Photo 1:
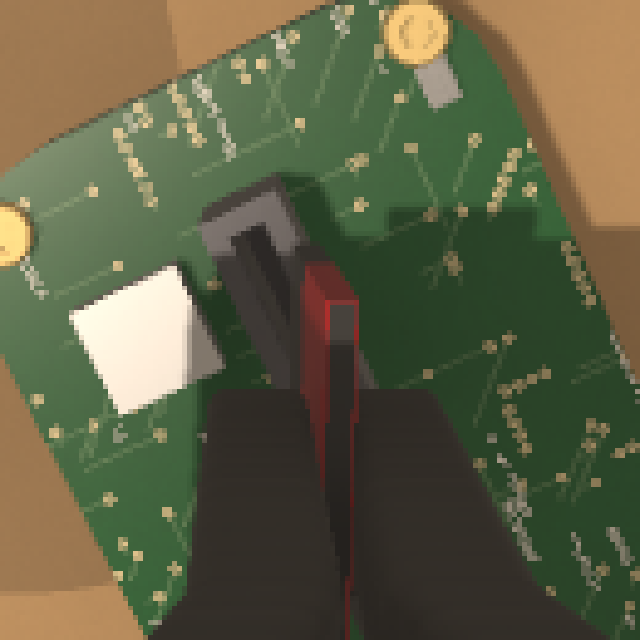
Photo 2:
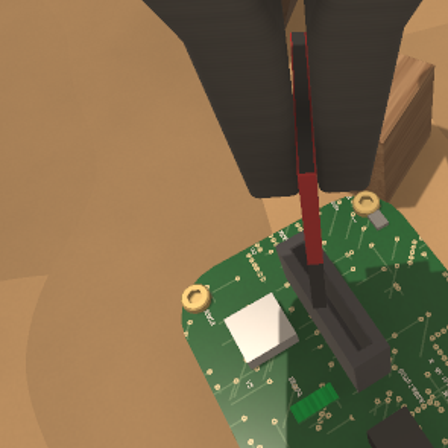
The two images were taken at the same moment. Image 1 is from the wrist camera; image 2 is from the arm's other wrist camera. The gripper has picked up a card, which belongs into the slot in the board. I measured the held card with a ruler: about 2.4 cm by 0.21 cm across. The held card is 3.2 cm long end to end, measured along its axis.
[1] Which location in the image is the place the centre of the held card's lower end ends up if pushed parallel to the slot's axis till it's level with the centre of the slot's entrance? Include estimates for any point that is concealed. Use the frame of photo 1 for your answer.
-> (302, 350)
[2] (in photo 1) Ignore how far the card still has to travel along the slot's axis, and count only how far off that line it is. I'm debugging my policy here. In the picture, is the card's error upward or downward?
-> Upward
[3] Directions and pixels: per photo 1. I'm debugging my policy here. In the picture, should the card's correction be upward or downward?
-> Downward
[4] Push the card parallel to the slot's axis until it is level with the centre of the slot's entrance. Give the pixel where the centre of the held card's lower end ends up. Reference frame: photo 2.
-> (326, 289)
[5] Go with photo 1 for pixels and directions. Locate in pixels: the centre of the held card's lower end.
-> (302, 393)
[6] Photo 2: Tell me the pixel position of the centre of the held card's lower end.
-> (315, 241)
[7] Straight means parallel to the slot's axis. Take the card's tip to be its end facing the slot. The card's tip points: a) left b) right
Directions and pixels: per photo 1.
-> a
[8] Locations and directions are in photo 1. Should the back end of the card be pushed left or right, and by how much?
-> Left, 4°
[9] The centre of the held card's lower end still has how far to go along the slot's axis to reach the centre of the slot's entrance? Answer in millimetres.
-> 17.6 mm
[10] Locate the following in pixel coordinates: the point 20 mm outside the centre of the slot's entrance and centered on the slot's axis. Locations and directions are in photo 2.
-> (316, 238)
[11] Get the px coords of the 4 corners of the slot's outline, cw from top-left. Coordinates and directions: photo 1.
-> (233, 239), (261, 226), (379, 475), (351, 487)
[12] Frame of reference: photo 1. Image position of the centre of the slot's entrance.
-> (307, 358)
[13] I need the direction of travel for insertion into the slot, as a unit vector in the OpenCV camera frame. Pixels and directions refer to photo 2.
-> [0.06, 0.53, 0.85]
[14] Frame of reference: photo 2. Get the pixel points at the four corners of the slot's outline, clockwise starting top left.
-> (291, 248), (303, 242), (371, 342), (358, 350)
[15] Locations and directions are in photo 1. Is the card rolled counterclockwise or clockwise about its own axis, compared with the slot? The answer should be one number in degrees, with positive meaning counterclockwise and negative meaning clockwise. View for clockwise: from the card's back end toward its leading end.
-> -26
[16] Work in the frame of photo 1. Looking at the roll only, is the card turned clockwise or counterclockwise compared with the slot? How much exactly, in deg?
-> Clockwise, 26°
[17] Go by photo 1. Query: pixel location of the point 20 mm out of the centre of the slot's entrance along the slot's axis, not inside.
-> (307, 410)
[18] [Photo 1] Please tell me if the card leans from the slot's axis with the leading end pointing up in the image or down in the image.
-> Down
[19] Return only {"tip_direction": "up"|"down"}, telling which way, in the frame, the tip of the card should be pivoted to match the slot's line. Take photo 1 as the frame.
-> {"tip_direction": "up"}
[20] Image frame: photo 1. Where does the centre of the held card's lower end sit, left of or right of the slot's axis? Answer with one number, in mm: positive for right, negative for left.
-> -0.5
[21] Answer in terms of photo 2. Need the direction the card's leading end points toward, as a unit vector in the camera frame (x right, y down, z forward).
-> [0.00, 0.57, 0.82]
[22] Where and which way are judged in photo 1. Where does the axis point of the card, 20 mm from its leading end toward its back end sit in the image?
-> (322, 446)
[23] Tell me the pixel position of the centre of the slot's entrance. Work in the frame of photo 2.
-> (329, 293)
